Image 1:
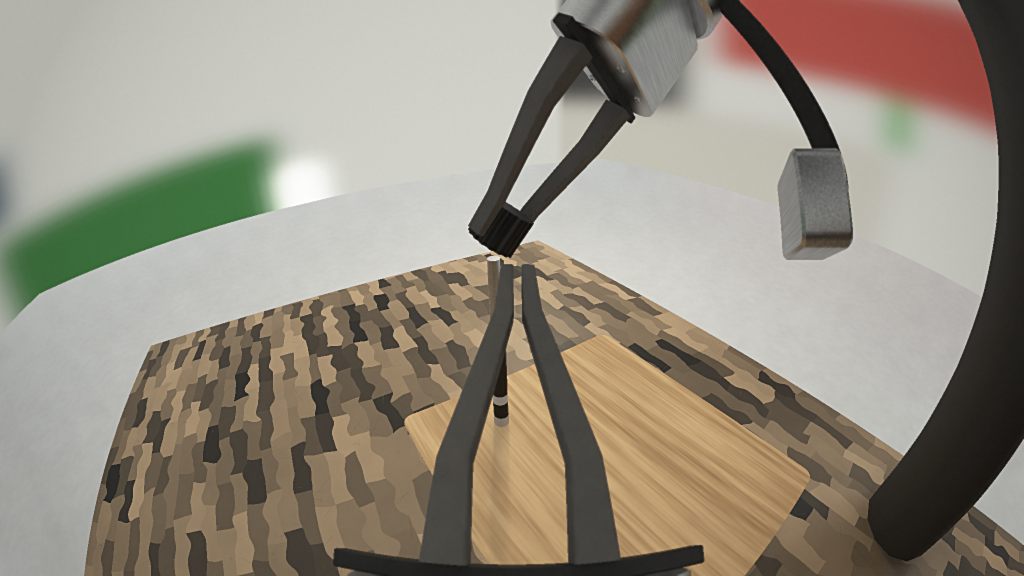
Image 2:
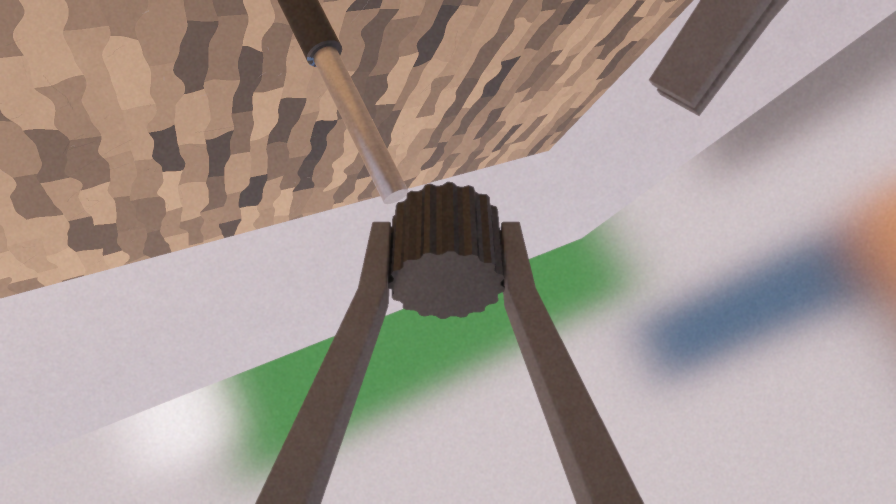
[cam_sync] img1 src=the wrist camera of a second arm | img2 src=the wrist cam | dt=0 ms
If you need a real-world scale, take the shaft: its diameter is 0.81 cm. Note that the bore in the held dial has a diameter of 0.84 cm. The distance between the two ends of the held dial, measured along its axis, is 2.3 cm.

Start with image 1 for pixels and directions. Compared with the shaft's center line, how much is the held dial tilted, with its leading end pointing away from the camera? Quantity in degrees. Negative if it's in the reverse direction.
-4
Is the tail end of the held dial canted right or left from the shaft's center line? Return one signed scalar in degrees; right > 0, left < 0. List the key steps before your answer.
Leading end at [490, 242]
20 mm back along its center line: [509, 213]
If it were straight, that would be at [488, 209]
The difference has a component of 20.3 px right
At about 1.79 px/mm, that's 20.3 / 1.79 = 11.3 mm
Its tail end leans asin(11.3 / 20) = 34° that way, so its leading end points left
Answer: 34
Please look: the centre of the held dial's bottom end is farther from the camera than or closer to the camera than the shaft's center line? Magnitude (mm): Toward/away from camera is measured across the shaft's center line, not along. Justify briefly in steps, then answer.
Image 1: leading end at [490, 242], shaft at [493, 258]
Image 2: leading end at [445, 220], shaft at [396, 196]
Let g be the gap along the axis, d the offset away from image 1's camera, and s the offset to the right in image 1
s ≈ -1.5 mm
In image 1 it looks 9.2 mm out along the axis: 0.92 g + 0.39 d = 9.2
In image 2 it looks 9.5 mm across the axis (right is positive): -0.84 d - 0.55 s = 9.5
Solving: g = 14.4 mm, d = -10.3 mm
Answer: 10.3 mm closer
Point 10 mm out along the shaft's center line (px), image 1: [492, 243]
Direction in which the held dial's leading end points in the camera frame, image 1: [-0.55, 0.78, 0.30]
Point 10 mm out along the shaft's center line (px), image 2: [410, 226]
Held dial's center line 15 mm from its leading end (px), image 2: [446, 262]
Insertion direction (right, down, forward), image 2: [-0.44, -0.87, 0.22]
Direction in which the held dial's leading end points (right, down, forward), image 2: [0.00, -0.79, 0.62]
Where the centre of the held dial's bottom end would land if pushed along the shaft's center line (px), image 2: [423, 177]
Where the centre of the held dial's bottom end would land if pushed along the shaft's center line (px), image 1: [491, 265]
